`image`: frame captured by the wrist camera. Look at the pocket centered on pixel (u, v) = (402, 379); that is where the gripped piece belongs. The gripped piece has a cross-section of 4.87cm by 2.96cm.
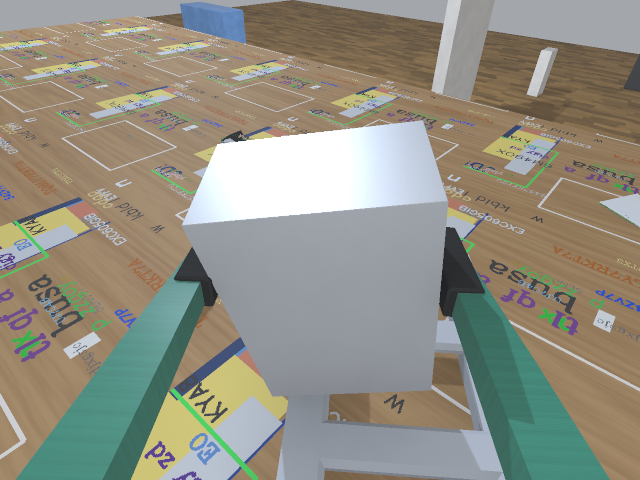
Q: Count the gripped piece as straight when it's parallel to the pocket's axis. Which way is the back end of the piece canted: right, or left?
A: It's canted left.
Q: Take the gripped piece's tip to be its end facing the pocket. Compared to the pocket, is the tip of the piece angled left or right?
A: Right.
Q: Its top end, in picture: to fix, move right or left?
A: right
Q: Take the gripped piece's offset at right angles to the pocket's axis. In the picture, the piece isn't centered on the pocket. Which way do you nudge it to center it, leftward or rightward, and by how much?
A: Rightward, 19.1 mm
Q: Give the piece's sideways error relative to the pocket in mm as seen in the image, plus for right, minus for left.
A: -19.1 mm
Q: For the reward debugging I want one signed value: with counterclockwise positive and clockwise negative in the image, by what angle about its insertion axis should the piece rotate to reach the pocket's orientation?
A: -2°
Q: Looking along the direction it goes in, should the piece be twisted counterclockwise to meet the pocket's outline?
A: No.
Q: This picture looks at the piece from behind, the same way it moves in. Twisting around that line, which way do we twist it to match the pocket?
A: Clockwise.
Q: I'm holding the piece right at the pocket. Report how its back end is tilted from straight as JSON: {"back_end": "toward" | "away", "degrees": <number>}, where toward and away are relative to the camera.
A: {"back_end": "toward", "degrees": 8}
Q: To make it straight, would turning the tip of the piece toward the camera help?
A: Yes
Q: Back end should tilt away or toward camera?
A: away
